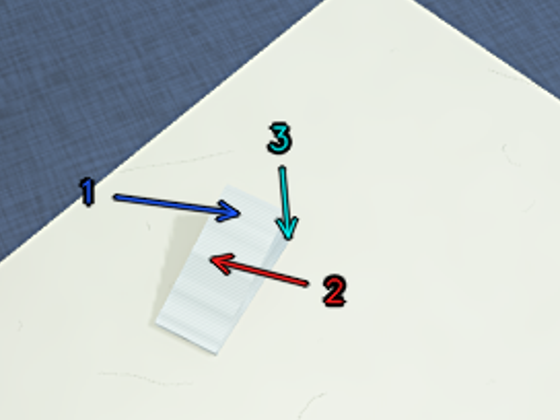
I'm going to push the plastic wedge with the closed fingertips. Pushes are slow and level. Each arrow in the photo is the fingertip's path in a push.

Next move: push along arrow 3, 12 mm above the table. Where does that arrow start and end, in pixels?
From (282, 168) to (288, 236)

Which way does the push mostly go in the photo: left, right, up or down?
down

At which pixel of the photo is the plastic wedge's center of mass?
(232, 258)

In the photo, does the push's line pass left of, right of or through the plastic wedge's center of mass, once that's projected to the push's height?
Right of it

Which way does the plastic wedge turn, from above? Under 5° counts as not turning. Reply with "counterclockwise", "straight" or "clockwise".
clockwise
